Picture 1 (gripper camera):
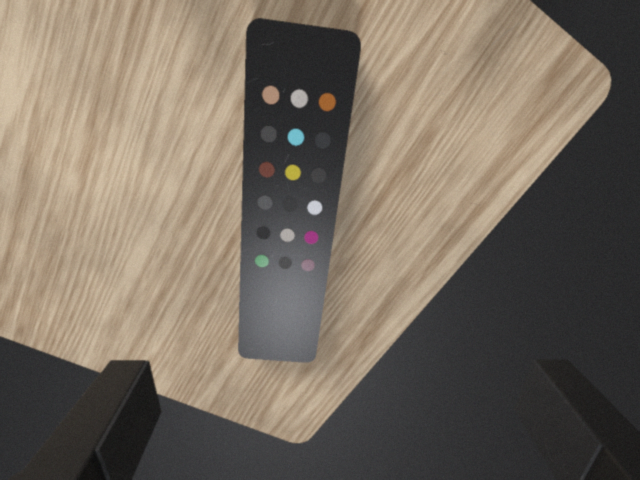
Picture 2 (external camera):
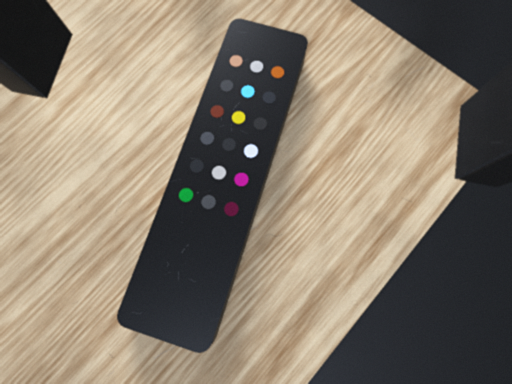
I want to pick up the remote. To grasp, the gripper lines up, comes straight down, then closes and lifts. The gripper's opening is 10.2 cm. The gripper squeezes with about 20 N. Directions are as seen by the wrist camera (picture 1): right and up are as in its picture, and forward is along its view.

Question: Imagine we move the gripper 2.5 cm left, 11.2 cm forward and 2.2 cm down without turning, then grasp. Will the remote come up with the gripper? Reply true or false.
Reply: true

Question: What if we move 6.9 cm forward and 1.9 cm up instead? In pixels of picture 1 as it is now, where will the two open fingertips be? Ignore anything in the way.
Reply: [224, 284] and [439, 285]

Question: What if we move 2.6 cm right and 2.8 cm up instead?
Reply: [249, 285] and [613, 287]

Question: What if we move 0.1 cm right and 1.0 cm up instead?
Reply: [158, 349] and [524, 349]

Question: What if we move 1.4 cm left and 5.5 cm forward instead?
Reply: [182, 333] and [418, 334]

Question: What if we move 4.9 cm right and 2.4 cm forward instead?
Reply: [331, 357] and [622, 357]

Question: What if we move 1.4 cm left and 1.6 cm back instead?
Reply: [60, 416] and [502, 414]

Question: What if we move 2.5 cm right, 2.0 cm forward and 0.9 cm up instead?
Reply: [260, 334] and [562, 335]

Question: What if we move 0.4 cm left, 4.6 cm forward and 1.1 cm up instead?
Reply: [199, 311] and [448, 312]
